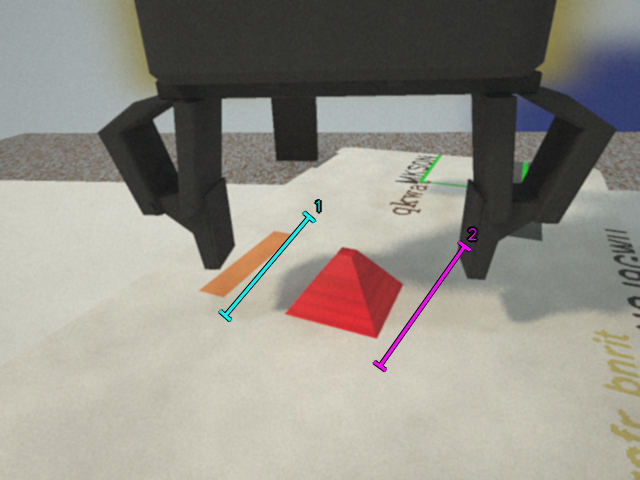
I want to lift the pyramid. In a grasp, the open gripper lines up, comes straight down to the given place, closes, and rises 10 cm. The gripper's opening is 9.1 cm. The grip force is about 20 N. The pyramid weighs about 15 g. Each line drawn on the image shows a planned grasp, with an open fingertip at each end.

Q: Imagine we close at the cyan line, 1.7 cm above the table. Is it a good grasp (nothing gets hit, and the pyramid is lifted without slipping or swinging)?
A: No.

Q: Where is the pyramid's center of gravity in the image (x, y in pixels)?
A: [346, 285]
